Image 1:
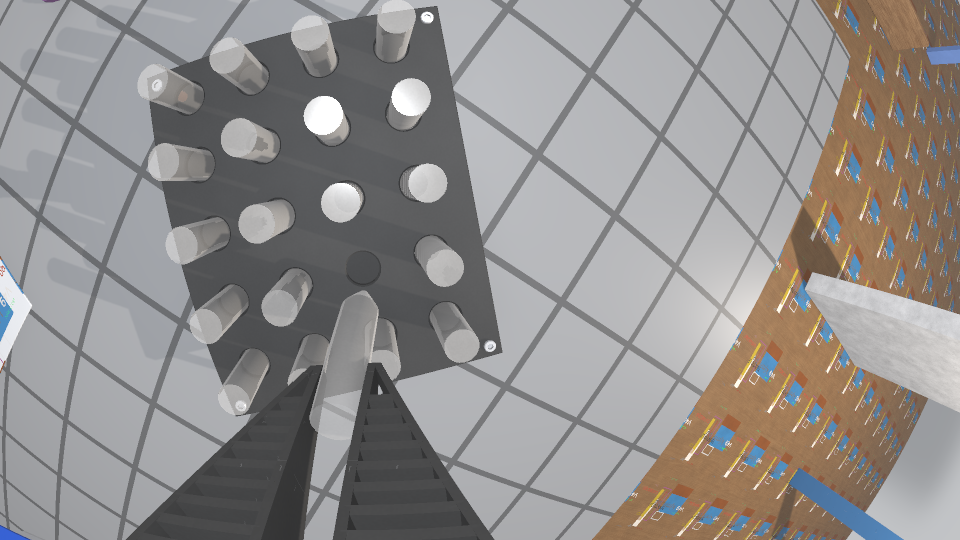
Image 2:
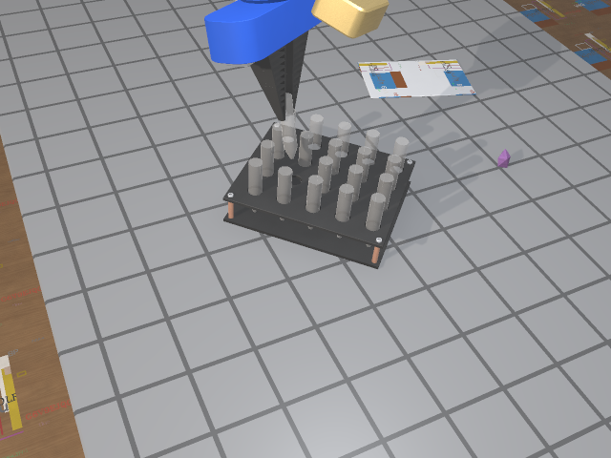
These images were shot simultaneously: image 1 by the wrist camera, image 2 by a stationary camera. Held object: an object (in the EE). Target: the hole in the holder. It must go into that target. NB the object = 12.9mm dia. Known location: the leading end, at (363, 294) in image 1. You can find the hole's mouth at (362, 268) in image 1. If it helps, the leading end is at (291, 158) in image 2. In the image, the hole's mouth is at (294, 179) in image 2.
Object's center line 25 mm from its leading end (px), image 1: (354, 334)
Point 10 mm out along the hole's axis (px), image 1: (362, 273)
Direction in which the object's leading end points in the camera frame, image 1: [-0.11, -0.44, 0.89]
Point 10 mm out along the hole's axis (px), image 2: (295, 172)
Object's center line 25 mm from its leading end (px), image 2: (289, 134)
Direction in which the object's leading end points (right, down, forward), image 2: [0.10, 0.84, 0.53]
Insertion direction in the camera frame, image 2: [-0.06, 0.69, 0.72]
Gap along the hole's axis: 25 mm
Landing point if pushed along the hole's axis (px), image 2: (290, 178)
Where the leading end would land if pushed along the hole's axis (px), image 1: (364, 279)
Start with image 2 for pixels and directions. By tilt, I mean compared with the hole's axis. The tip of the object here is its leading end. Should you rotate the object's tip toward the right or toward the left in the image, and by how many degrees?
Toward the left, 10°
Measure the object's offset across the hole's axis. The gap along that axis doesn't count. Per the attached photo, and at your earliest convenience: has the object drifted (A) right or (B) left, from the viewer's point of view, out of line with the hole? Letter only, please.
B
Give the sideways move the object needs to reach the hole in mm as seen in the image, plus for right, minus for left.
+4 mm
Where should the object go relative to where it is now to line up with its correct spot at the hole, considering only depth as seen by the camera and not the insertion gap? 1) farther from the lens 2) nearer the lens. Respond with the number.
2
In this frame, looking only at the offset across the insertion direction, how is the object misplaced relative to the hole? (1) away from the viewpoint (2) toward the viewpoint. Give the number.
1
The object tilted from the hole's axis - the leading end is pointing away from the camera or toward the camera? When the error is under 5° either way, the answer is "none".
Toward
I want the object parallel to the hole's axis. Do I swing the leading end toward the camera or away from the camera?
Away
